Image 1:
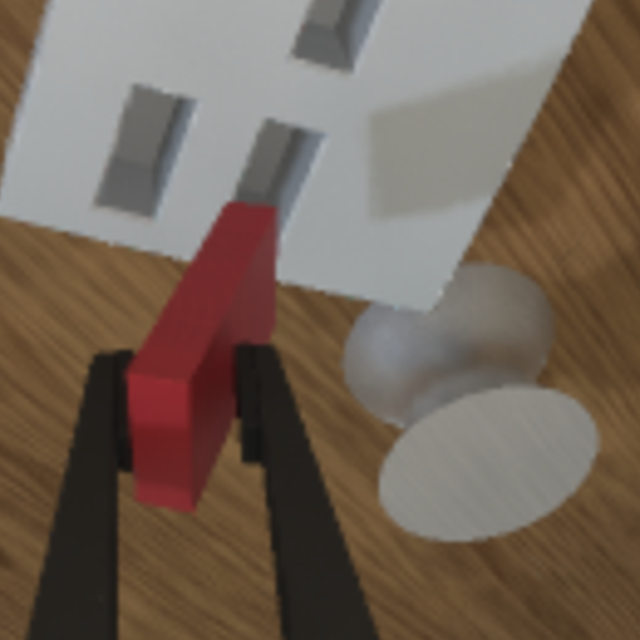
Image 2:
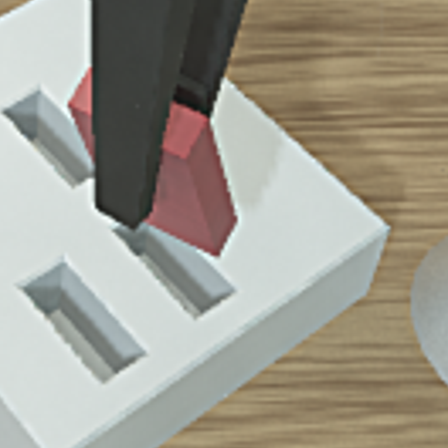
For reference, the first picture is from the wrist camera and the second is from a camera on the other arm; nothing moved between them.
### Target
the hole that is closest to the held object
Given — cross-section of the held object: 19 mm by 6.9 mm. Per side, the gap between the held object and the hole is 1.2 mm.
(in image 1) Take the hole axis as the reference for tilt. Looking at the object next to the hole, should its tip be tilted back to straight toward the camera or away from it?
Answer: Its tip should be tilted back toward the camera.

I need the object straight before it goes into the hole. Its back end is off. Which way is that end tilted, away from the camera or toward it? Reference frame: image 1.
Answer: Toward the camera.

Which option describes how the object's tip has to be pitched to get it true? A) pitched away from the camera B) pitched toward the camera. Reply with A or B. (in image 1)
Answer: B

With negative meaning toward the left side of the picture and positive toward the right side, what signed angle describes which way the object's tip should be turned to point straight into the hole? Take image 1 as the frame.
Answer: -18.7°

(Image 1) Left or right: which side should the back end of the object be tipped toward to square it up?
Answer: Right

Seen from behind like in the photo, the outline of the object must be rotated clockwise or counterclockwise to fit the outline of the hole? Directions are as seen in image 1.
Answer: clockwise

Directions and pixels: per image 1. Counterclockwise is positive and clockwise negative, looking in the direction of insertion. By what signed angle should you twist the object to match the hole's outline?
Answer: -20.1°

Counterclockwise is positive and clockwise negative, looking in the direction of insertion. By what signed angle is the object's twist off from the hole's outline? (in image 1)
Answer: +20.1°

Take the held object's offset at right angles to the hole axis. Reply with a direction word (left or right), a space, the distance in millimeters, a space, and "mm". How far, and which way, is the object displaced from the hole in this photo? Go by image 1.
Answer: left 4.6 mm
